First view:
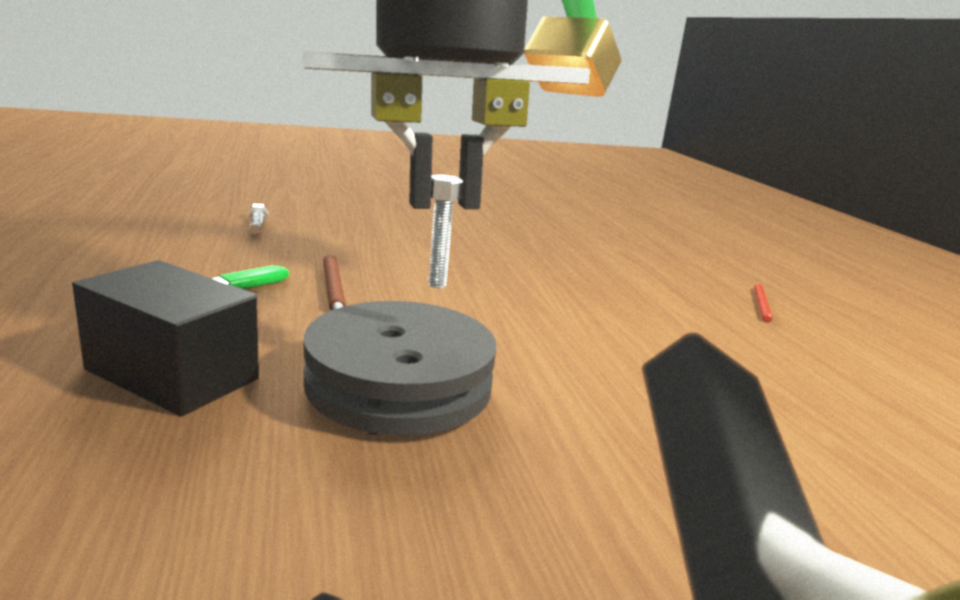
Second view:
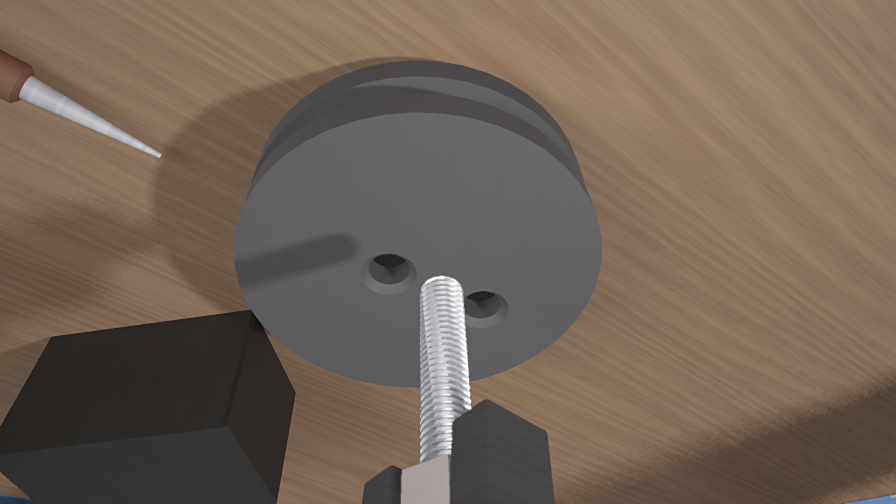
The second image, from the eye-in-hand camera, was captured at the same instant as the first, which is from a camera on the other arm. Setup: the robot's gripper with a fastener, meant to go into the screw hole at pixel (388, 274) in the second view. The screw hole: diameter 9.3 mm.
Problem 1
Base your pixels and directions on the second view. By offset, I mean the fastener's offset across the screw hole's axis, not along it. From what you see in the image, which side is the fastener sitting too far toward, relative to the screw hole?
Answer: The right

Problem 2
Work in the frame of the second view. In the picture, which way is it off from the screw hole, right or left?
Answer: right

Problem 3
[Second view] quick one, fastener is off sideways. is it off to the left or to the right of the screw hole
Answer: to the right

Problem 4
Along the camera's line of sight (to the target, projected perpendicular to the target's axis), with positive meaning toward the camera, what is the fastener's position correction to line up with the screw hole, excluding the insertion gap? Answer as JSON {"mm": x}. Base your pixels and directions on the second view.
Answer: {"mm": -16}

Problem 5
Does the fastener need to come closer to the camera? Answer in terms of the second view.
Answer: No.

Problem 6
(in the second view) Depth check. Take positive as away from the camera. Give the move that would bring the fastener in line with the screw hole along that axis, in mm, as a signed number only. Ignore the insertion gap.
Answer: +16
